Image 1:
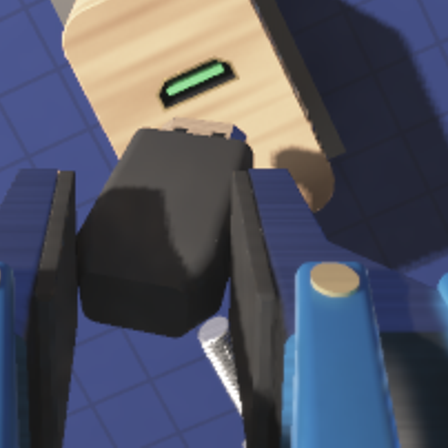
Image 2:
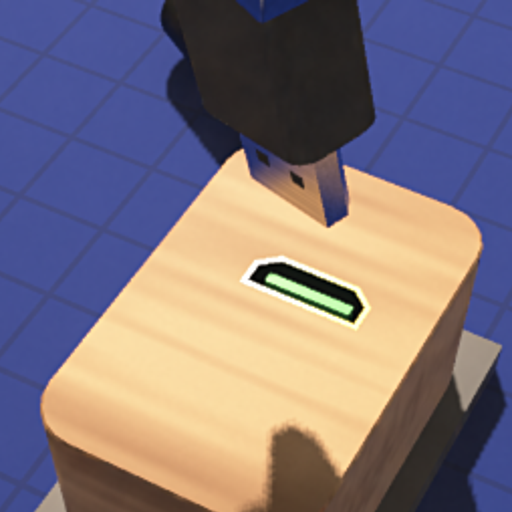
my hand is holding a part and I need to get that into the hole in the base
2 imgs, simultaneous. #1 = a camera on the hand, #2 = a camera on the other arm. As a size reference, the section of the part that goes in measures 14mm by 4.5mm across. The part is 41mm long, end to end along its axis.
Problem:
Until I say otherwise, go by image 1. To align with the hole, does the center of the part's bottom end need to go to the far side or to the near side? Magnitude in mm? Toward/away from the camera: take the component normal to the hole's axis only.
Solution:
Near side, 2.4 mm
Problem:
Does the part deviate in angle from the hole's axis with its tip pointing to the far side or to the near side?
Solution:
Near side
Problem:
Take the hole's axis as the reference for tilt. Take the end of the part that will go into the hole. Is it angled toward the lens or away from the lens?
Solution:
Toward the lens
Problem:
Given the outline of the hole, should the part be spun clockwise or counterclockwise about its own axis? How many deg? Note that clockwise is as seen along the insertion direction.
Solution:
Counterclockwise, 26 deg
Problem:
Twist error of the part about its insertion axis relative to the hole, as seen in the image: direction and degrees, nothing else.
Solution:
clockwise 26°
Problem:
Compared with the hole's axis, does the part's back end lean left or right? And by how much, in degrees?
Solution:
Left, 15 deg
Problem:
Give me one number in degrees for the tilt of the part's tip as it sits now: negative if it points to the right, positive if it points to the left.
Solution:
-15°
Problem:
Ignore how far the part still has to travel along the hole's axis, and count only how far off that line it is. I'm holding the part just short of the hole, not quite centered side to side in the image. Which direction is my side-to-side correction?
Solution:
Leftward.
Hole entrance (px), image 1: (195,81)
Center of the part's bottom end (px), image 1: (204,131)
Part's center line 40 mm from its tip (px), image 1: (135,299)
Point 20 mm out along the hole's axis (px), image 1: (198,126)
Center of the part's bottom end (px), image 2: (305,193)
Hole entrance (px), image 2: (309,288)
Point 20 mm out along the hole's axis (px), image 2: (318,151)
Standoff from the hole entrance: 16.5 mm
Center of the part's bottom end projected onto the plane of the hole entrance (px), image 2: (299,303)
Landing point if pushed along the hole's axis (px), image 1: (201,94)
